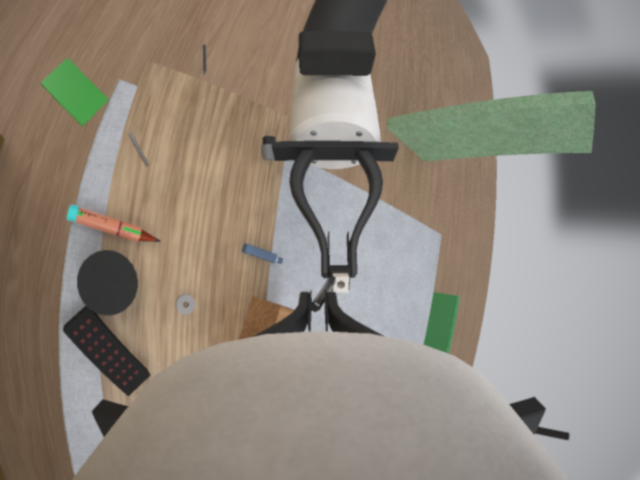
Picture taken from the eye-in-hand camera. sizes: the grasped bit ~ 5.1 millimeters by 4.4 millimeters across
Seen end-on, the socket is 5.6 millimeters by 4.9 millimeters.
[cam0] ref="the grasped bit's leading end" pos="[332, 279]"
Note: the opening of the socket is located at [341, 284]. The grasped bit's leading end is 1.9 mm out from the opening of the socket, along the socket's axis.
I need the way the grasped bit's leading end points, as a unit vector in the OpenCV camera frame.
[0.22, -0.17, 0.96]
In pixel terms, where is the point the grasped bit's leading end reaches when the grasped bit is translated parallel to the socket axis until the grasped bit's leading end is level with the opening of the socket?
[332, 278]
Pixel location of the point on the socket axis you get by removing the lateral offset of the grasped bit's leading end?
[341, 285]
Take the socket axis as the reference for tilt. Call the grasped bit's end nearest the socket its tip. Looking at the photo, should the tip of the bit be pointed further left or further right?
It should be pointed further left.
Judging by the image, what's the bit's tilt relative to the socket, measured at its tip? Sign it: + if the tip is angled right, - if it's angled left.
13°
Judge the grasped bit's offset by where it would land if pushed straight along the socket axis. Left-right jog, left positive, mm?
-4.4 mm
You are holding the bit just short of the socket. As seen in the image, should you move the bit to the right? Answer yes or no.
Yes
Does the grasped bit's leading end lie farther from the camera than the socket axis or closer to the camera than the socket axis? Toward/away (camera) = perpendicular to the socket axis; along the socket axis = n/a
Closer
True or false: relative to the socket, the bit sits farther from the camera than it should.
False
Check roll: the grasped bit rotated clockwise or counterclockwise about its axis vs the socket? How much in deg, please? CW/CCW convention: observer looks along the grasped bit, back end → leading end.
Unclear from this view: somewhere between 23 deg clockwise and 7 deg counterclockwise. I'd look again from closer, or from another side.
